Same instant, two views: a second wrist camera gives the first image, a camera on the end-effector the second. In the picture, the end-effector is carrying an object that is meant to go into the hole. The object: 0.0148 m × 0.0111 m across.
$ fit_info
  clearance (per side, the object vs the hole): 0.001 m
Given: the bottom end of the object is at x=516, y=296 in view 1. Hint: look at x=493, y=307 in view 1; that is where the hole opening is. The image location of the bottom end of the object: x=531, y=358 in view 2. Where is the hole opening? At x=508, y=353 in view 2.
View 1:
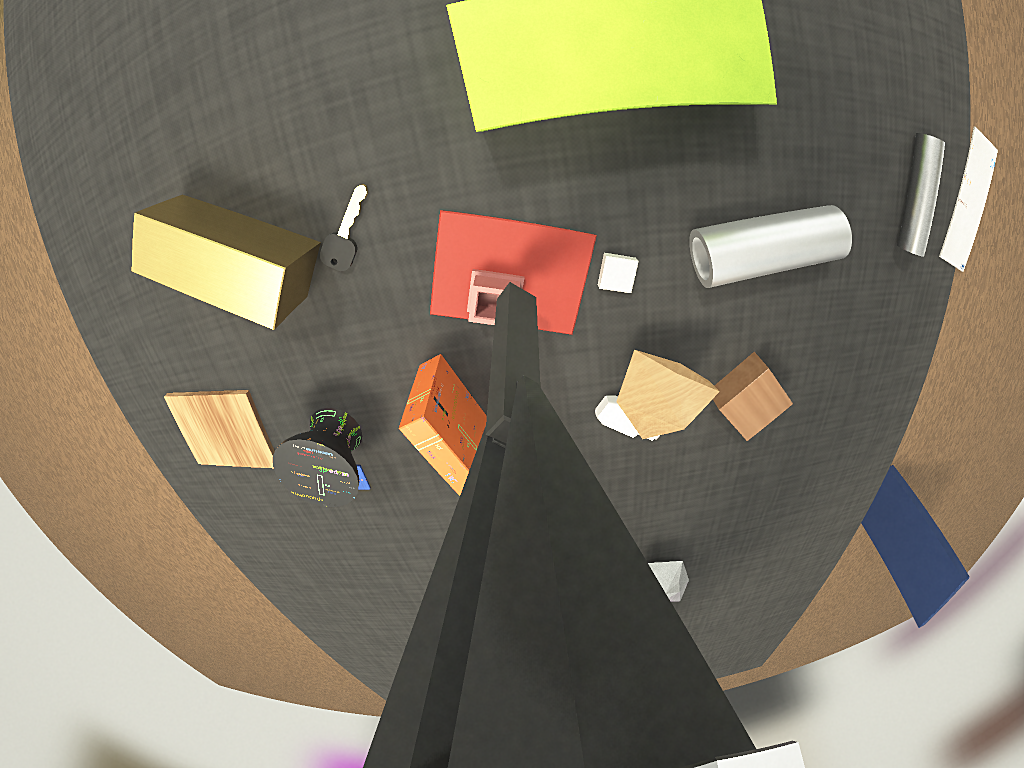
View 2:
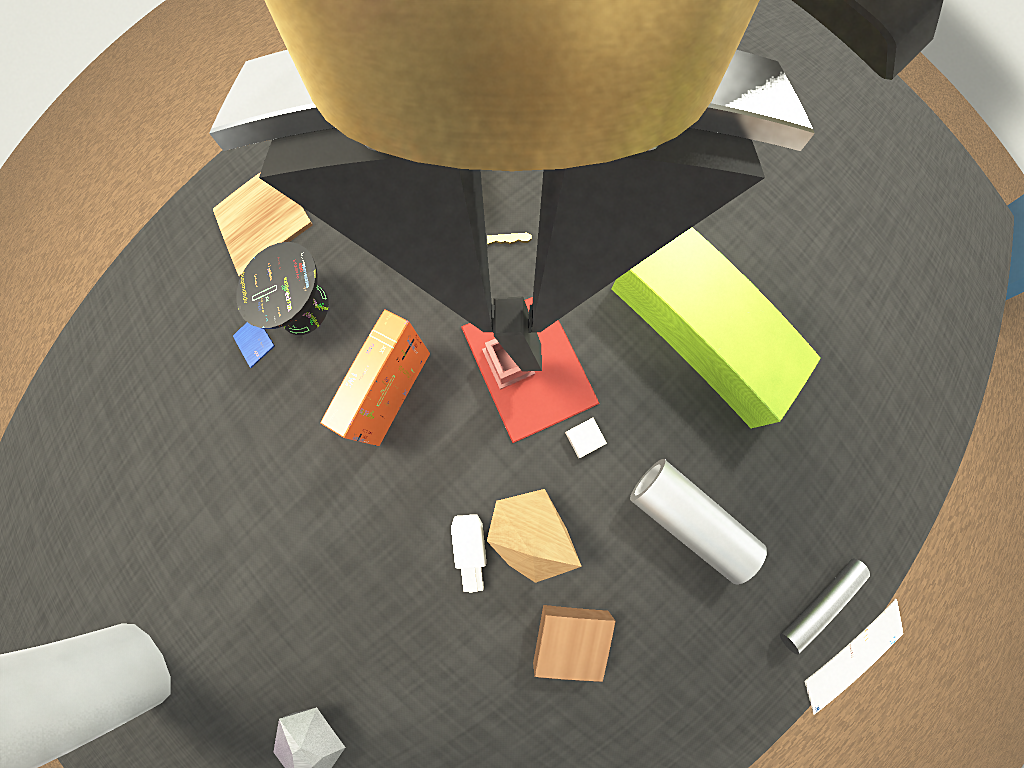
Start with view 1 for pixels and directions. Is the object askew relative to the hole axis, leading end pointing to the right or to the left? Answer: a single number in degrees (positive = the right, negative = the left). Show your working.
Leading end at x=516, y=296
50 mm back along its center line: x=515, y=364
If it were straight, that would be at x=517, y=346
The difference has a component of 1.7 px to the left
At about 2.66 px/mm, that's 1.7 / 2.66 = 0.6 mm
Its tail end leans asin(0.6 / 50) = 1° that way, so its leading end points to the right
So: +1
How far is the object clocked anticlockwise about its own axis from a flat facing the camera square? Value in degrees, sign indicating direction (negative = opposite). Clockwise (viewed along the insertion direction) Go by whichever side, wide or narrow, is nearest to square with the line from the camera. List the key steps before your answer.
Across its leading end, its midline runs from x=504, y=290 to x=528, y=303
Square to the camera, that would run from x=502, y=296 to x=530, y=297
So it's rolled about 33° clockwise
So: -33
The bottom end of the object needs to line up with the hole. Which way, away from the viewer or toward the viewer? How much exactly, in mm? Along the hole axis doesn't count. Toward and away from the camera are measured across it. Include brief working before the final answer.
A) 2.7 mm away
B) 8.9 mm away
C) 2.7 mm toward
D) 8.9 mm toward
View 1: leading end at x=516, y=296, hole at x=493, y=307
View 2: leading end at x=531, y=358, hole at x=508, y=353
Let g be the gap along the axis, d the offset away from view 1's camera, and s the offset to the right in view 1
s ≈ 10.8 mm
In view 1 it looks -5.8 mm out along the axis: 0.39 g + 0.92 d - 0.06 s = -5.8
In view 2 it looks -2.8 mm out along the axis: 0.27 g - 0.47 d - 0.84 s = -2.8
Solving: g = 7.8 mm, d = -8.9 mm
So: B
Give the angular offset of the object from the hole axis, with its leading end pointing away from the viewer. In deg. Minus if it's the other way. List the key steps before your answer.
If it were straight, the object would be seen about 22° from end-on
It's seen about 31° from end-on
Its tail end leans 31 - 22 = 9° away from the viewer, so its leading end points toward the viewer
So: -9
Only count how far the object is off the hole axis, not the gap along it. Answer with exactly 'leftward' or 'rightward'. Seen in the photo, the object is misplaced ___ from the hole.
rightward
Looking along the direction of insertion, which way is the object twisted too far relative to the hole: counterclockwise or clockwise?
clockwise
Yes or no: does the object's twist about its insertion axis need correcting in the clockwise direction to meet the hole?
No
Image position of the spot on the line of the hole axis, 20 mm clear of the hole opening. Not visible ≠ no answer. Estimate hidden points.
x=492, y=324
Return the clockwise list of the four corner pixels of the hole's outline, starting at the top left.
x=478, y=292, x=512, y=297, x=508, y=321, x=475, y=316
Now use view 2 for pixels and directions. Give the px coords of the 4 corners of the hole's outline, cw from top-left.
x=492, y=345, x=512, y=336, x=524, y=362, x=503, y=371
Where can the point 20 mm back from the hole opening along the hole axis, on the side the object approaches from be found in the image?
x=508, y=343
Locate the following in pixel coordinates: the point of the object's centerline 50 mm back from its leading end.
x=520, y=337
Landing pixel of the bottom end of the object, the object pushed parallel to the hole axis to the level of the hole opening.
x=531, y=361
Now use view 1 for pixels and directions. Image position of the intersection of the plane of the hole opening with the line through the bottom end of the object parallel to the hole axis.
x=516, y=291
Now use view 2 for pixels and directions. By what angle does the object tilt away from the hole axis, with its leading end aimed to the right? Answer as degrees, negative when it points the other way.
+8
